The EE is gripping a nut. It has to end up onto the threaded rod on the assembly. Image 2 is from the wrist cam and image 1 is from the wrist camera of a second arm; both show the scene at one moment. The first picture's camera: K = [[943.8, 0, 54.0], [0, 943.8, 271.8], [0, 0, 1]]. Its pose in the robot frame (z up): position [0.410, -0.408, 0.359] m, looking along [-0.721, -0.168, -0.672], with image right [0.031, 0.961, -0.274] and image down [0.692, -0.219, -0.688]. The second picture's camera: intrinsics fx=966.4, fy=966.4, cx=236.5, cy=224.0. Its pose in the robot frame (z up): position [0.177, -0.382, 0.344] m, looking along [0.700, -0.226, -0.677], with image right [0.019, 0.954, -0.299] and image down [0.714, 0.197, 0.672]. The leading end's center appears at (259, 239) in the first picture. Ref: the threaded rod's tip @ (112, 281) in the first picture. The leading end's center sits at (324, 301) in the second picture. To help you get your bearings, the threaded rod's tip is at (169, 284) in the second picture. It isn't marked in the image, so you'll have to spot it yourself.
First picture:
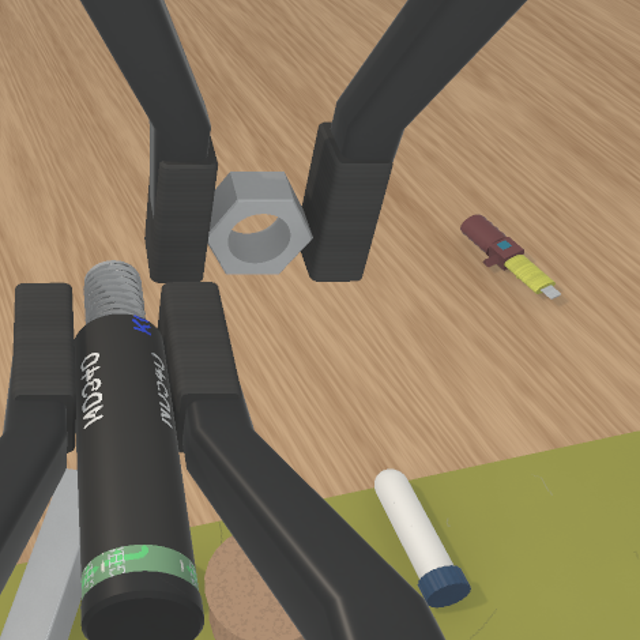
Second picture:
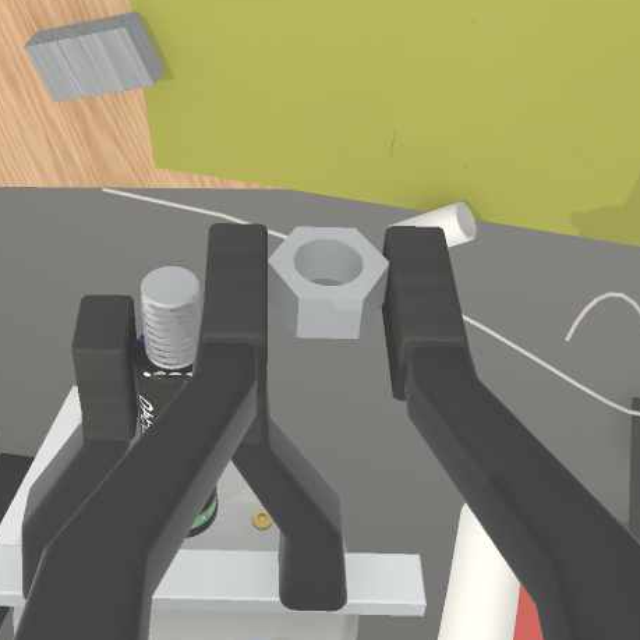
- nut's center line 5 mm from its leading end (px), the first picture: (254, 221)
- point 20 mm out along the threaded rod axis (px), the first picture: (105, 212)
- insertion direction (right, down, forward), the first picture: [0.01, 0.64, -0.77]
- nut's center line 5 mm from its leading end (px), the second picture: (326, 278)
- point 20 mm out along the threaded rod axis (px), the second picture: (164, 188)
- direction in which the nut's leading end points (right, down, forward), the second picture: [-0.01, 0.76, 0.65]
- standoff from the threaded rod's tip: 3.2 mm
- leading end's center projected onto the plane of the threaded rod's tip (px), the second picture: (323, 316)
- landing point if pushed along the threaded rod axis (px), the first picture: (262, 250)
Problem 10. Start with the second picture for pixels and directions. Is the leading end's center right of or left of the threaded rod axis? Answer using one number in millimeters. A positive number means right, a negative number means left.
24.8
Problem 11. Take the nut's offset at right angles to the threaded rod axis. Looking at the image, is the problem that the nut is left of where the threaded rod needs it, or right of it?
It's right of it.
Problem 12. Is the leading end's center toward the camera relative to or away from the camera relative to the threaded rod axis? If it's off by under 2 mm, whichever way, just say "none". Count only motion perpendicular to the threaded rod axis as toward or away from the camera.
toward
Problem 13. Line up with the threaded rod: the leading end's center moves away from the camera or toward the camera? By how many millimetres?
away, 6.6 mm
